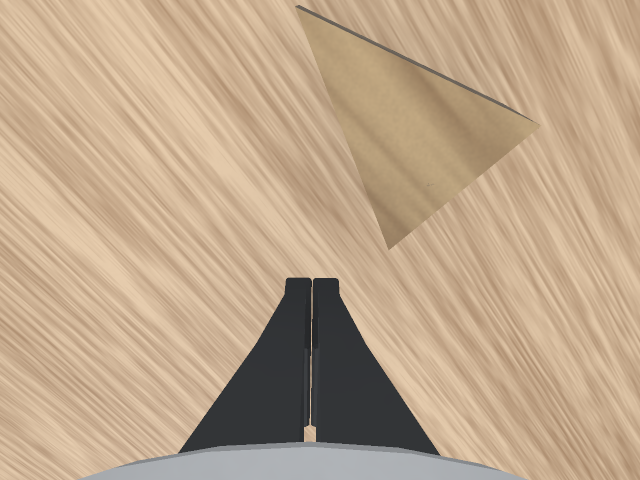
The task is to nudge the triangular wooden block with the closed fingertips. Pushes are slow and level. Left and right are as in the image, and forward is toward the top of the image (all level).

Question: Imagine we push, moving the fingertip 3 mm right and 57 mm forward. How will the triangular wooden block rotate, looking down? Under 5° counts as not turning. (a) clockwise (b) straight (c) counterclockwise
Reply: a
